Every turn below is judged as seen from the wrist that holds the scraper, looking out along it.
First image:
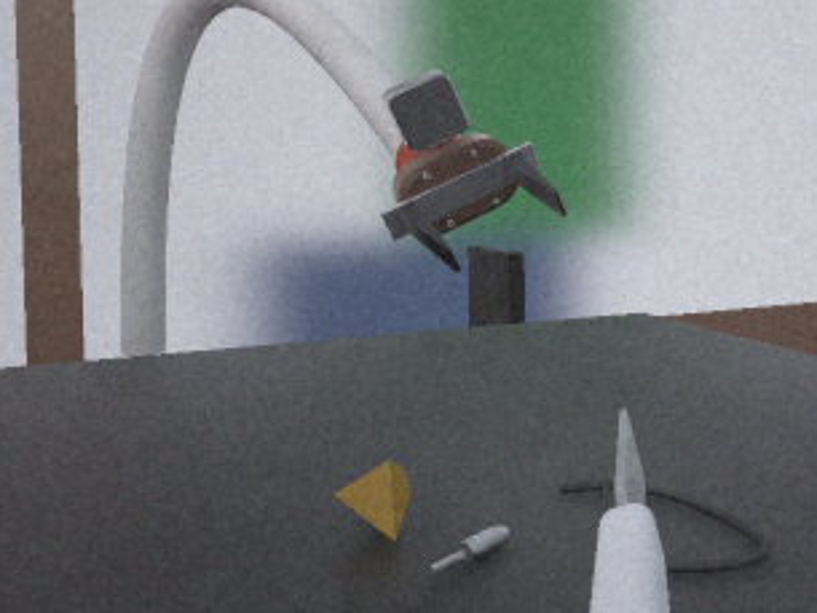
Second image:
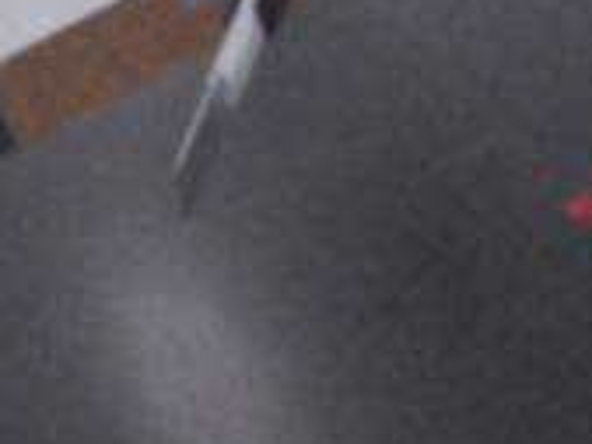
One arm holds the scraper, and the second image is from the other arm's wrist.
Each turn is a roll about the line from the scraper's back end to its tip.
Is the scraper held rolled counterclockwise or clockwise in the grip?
counterclockwise
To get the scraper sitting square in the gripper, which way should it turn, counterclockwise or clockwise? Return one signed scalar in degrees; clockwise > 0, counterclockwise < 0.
14
